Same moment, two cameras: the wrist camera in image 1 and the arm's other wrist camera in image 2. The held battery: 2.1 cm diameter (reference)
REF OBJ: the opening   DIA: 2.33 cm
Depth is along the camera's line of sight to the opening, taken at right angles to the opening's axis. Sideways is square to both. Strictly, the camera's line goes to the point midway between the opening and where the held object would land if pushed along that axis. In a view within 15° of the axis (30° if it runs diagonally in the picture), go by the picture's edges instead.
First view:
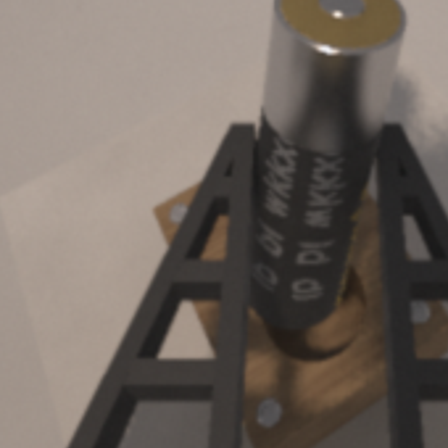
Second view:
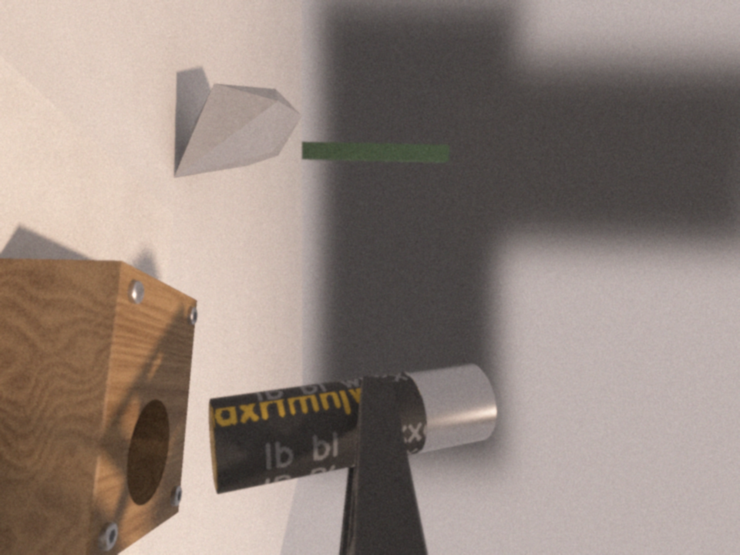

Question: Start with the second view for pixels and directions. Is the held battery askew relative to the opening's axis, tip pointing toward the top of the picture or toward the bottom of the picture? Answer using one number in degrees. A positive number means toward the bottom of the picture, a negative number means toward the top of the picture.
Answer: +11

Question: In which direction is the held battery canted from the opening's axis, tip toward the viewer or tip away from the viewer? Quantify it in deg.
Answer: Toward, 18°

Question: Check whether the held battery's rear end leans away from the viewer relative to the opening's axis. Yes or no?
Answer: Yes

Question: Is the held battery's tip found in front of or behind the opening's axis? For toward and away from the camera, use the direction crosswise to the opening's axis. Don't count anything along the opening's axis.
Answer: In front
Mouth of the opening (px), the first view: (313, 302)
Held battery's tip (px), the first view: (292, 281)
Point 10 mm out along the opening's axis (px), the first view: (308, 288)
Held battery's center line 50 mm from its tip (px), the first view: (324, 102)
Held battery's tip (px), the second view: (212, 445)
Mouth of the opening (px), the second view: (150, 450)
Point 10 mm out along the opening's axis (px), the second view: (193, 451)
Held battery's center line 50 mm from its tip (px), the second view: (410, 411)
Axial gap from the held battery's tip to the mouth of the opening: 14.8 mm
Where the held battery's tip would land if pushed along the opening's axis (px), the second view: (146, 444)
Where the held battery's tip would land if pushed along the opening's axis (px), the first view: (300, 302)

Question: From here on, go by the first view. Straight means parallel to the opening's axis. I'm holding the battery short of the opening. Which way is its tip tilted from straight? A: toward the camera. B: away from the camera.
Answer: A

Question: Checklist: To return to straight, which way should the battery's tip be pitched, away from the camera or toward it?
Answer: The tip should be pitched 12° away from the camera.

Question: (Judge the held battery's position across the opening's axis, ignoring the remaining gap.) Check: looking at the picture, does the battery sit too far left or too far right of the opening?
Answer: Too far left

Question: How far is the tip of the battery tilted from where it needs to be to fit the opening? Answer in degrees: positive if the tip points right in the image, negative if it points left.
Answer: -17°

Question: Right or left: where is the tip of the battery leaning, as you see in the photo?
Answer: left
